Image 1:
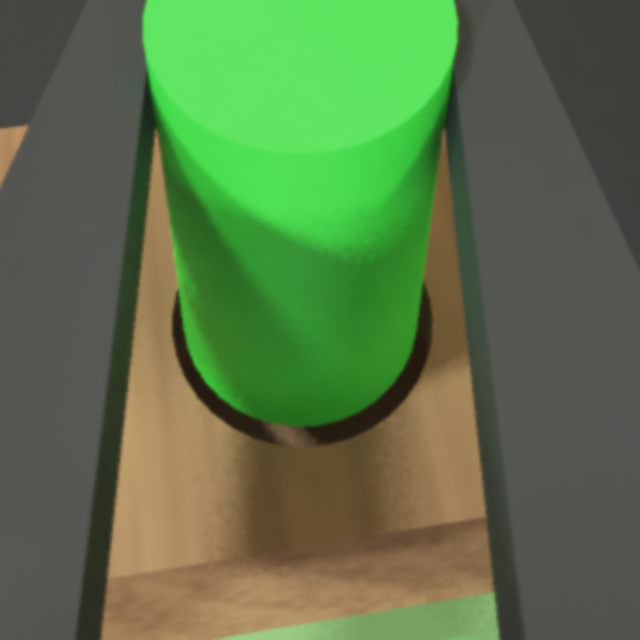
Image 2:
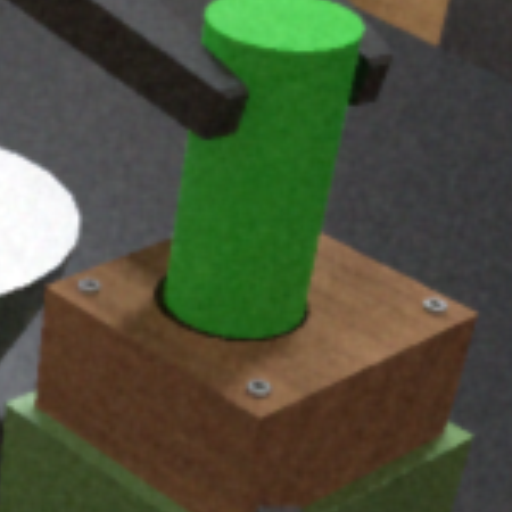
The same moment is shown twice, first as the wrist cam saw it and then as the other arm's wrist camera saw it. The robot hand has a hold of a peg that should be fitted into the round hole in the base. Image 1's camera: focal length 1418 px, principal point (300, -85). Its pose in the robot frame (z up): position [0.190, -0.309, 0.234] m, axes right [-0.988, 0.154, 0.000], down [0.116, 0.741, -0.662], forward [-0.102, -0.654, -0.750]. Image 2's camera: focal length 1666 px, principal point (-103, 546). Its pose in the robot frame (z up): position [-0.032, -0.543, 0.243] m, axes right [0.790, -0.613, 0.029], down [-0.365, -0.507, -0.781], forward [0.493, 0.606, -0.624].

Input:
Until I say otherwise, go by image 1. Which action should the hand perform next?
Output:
It's lined up and straight, so push it straight in.
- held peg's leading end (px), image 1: (300, 311)
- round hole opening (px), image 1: (302, 317)
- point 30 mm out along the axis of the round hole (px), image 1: (302, 169)
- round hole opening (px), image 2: (231, 301)
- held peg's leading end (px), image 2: (234, 301)
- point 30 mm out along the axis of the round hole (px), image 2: (258, 145)
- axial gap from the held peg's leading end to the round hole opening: 0 mm
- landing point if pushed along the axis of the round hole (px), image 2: (234, 302)
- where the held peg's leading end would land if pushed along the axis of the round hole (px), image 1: (300, 312)
